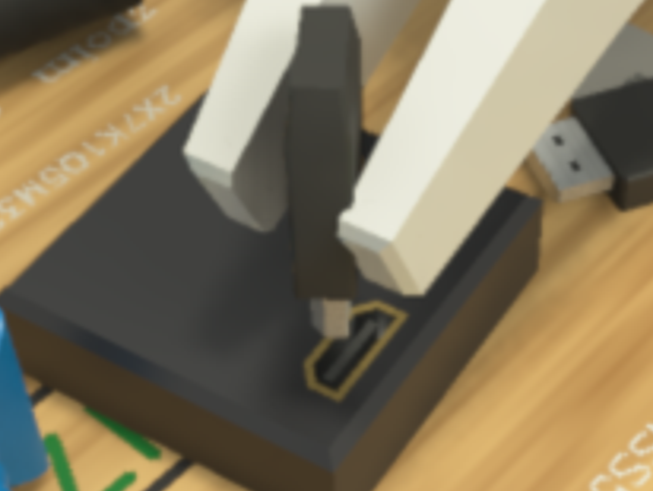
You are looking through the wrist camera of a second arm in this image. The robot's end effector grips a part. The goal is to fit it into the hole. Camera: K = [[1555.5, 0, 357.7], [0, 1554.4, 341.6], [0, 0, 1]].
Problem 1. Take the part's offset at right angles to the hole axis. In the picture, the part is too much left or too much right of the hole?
Too much left
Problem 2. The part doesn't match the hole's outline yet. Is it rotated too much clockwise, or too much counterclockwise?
It's rotated too much counterclockwise.
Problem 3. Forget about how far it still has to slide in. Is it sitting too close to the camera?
No
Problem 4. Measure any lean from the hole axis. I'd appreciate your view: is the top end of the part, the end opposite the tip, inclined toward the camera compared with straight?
No
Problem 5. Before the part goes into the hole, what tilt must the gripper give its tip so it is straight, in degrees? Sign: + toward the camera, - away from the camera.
-3°
